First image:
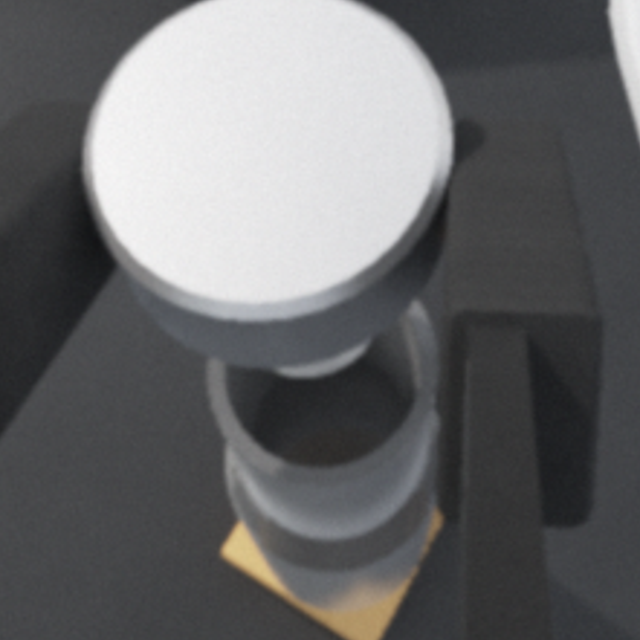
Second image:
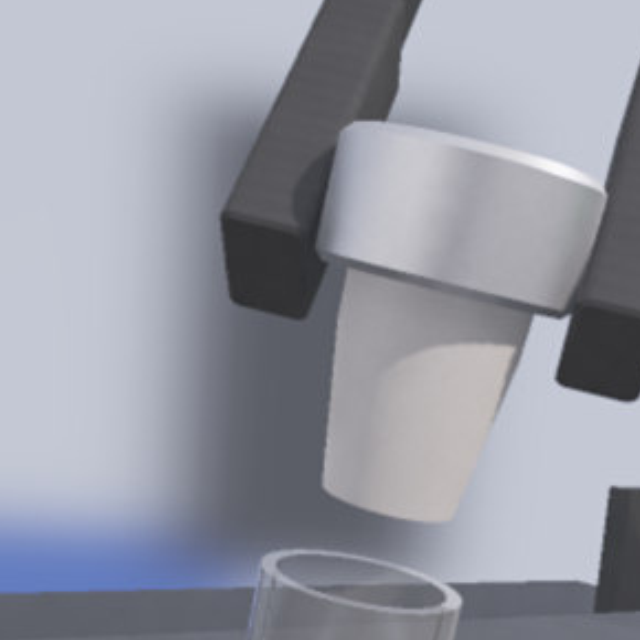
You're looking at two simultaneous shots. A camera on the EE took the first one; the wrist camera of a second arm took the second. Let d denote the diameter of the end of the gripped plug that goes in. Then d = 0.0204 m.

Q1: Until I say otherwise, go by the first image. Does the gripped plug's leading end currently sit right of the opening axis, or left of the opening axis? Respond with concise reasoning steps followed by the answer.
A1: Tip at (308, 300), opening at (323, 364)
Gap along the axis ≈ 10.8 mm
Pushed straight in, it lands at (312, 329)
Its miss has a component of 12.4 px left
Scale that way ≈ 9.31 px/mm
Offset = 12.4 / 9.31 = 1.3 mm
So: left
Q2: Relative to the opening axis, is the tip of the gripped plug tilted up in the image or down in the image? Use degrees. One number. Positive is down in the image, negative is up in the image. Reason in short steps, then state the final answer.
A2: Tip at (308, 300)
30 mm back along its center line: (277, 177)
If it were straight, that would be at (292, 193)
The difference has a component of 16.1 px up in the image
At about 11.53 px/mm, that's 16.1 / 11.53 = 1.4 mm
Its tail end leans asin(1.4 / 30) = 3° that way, so its tip points down in the image
So: 3
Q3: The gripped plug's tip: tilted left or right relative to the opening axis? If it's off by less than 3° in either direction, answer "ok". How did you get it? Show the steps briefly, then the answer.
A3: Tip at (308, 300)
30 mm back along its center line: (277, 177)
If it were straight, that would be at (292, 193)
The difference has a component of 16.1 px left
At about 12.24 px/mm, that's 16.1 / 12.24 = 1.3 mm
Its tail end leans asin(1.3 / 30) = 2° that way, so its tip points right
So: ok
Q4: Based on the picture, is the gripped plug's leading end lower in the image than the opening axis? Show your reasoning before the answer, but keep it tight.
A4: Tip at (308, 300), opening at (323, 364)
Gap along the axis ≈ 10.8 mm
Pushed straight in, it lands at (312, 329)
Its miss has a component of 34.4 px up in the image
Scale that way ≈ 9.35 px/mm
Offset = 34.4 / 9.35 = 3.7 mm
So: no
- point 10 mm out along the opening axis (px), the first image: (320, 339)
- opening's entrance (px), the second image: (361, 579)
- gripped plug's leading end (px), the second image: (388, 499)
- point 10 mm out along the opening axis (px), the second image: (378, 499)
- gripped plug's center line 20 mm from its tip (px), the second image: (432, 325)
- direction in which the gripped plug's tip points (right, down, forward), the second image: [-0.23, 0.93, 0.29]
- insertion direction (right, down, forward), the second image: [-0.20, 0.95, 0.24]
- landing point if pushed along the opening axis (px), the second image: (369, 589)
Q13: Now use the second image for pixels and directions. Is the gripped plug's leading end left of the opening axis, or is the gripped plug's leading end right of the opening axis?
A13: right
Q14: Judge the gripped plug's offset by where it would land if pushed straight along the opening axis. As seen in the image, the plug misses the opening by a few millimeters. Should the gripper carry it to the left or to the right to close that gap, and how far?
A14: To the left, 1.1 mm
